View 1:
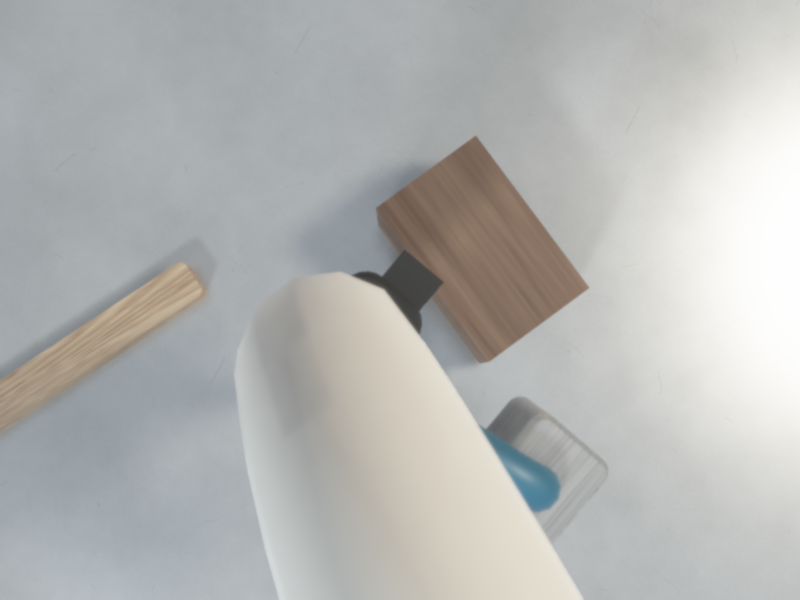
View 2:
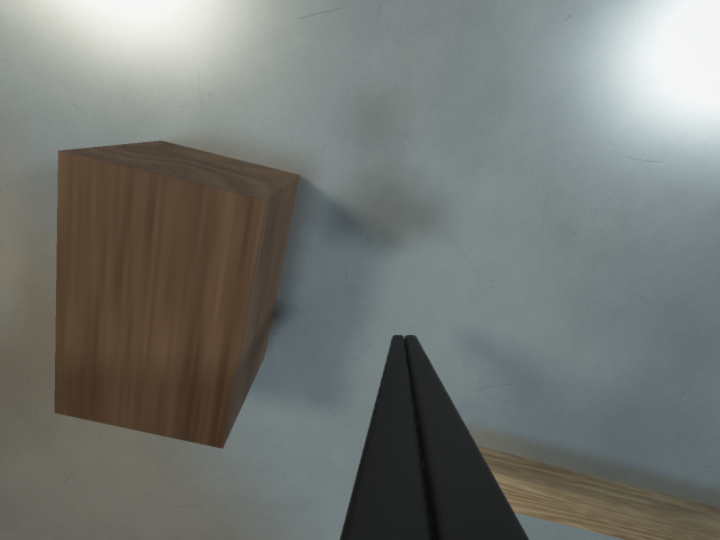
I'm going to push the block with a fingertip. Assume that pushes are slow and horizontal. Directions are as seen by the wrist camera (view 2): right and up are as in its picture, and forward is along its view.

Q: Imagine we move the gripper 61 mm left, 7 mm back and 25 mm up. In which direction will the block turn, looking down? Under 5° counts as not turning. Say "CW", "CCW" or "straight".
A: CCW
